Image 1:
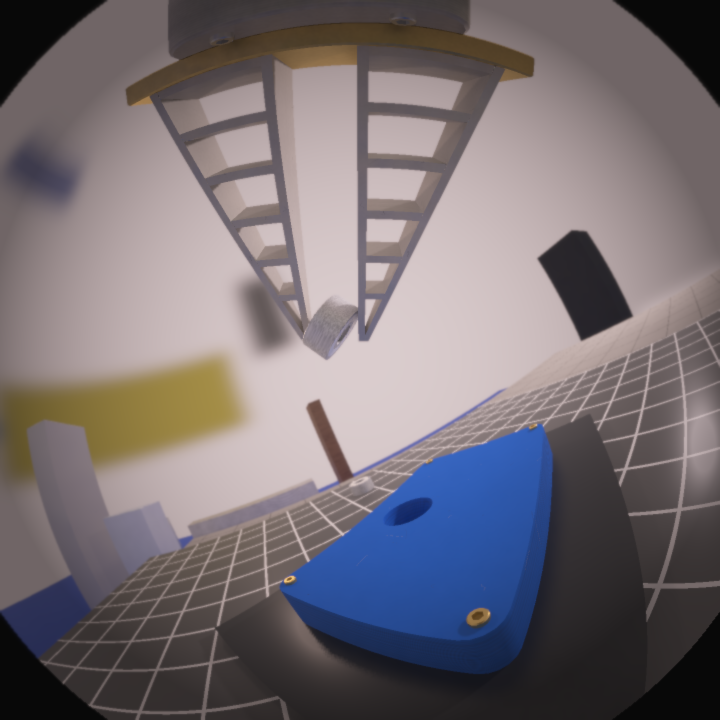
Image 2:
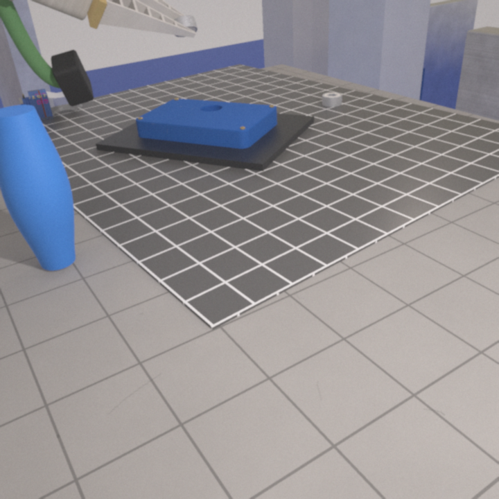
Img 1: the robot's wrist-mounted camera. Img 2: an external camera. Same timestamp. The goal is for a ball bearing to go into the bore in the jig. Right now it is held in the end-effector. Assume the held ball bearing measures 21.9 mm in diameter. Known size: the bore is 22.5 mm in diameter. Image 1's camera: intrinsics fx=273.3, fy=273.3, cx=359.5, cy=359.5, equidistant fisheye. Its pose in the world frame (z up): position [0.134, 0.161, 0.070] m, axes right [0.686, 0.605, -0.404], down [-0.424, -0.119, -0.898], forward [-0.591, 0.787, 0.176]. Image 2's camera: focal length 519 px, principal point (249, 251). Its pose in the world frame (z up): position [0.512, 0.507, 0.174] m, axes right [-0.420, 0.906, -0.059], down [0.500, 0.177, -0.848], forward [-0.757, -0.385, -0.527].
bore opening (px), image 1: (407, 511)
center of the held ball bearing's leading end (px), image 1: (343, 335)
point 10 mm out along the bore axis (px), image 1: (398, 491)
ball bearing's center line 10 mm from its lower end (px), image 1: (321, 319)
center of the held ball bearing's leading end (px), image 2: (185, 31)
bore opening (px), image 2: (211, 108)
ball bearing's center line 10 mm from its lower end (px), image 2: (183, 21)
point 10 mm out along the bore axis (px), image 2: (210, 98)
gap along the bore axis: 74.1 mm
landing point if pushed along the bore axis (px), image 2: (195, 111)
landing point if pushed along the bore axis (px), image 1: (427, 521)

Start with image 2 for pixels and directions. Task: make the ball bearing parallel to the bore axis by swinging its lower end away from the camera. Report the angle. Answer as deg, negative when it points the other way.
30.3

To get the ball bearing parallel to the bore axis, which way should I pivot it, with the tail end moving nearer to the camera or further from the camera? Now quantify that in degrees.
nearer, 30.3°

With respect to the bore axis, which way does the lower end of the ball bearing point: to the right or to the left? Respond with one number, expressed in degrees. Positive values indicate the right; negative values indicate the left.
8.6

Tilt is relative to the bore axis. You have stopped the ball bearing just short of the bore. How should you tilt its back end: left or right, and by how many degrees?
Right, 8.6°

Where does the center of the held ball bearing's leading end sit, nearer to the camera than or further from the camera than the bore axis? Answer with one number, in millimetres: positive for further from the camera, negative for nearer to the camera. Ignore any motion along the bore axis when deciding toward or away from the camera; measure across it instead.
-7.8
